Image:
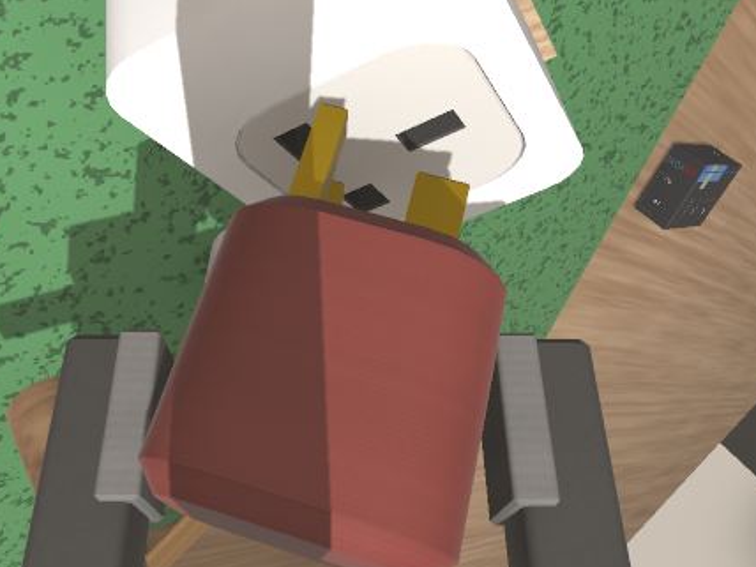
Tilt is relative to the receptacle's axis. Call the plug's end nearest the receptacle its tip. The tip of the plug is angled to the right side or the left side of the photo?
It is angled to the right side.
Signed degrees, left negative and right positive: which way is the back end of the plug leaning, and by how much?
-26°
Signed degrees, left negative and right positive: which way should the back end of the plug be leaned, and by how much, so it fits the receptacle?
+26°
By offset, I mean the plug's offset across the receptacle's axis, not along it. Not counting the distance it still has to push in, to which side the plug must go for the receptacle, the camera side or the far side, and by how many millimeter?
To the far side, 3 mm.
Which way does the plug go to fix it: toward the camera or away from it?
Away from the camera, 3 mm.
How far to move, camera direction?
3 mm away from the camera.
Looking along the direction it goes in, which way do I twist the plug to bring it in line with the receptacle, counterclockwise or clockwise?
Twist it 29° counterclockwise.
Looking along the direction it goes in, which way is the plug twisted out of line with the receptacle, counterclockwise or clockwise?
It's twisted 29° clockwise out of line.
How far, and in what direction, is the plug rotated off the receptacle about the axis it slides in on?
29 degrees clockwise
